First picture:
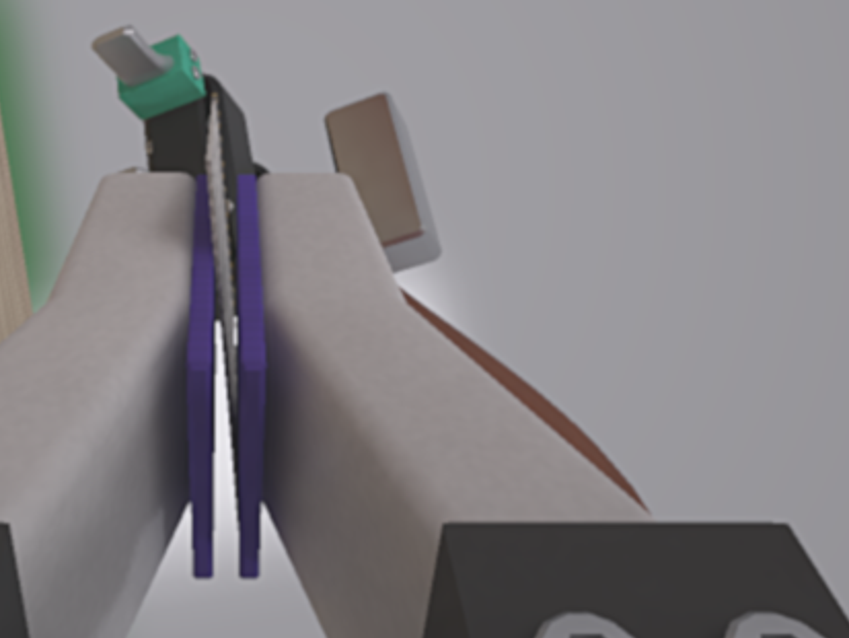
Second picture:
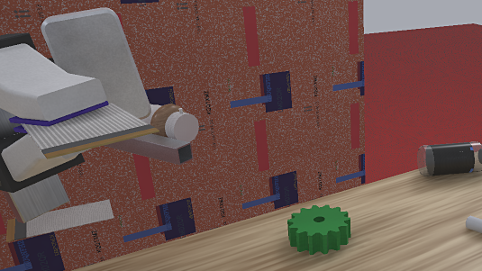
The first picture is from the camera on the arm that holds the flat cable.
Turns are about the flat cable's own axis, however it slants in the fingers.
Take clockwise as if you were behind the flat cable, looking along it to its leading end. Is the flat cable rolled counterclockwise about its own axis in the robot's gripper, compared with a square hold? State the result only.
yes

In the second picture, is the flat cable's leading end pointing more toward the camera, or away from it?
toward
